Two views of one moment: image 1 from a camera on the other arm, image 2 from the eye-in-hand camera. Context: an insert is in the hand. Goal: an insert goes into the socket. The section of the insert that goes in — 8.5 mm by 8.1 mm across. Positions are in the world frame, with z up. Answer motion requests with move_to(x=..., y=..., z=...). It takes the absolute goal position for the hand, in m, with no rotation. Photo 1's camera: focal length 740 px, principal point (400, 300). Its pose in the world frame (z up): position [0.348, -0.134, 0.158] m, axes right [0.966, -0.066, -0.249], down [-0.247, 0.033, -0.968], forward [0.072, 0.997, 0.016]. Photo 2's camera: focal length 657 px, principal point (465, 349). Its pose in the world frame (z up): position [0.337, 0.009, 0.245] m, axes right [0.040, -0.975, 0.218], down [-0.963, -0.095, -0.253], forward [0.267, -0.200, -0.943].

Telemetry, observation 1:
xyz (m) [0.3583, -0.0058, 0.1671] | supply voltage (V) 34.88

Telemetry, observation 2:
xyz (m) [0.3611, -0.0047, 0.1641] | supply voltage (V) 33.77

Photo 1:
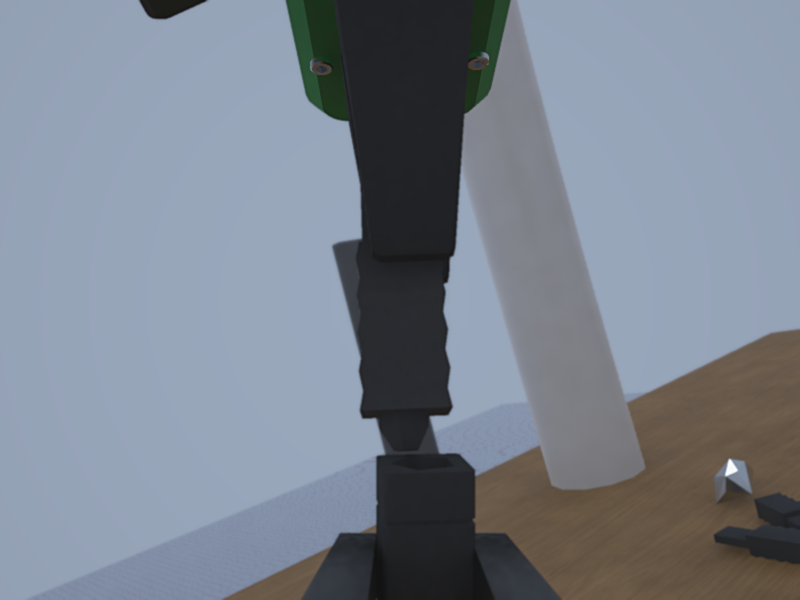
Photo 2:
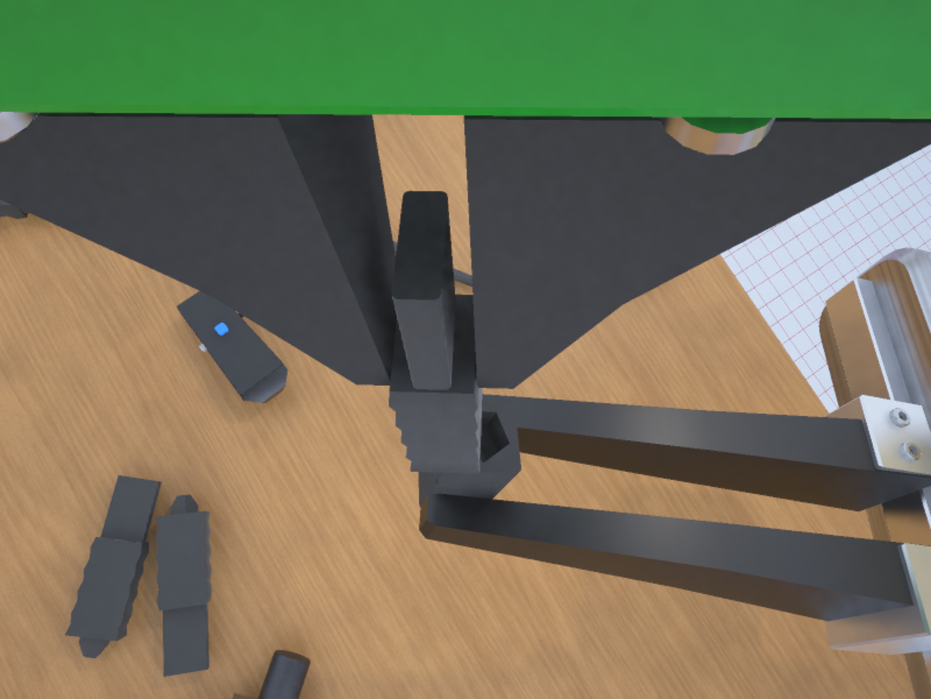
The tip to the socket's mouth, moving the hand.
move_to(x=0.3629, y=-0.0106, z=0.1627)
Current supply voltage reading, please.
33.77 V
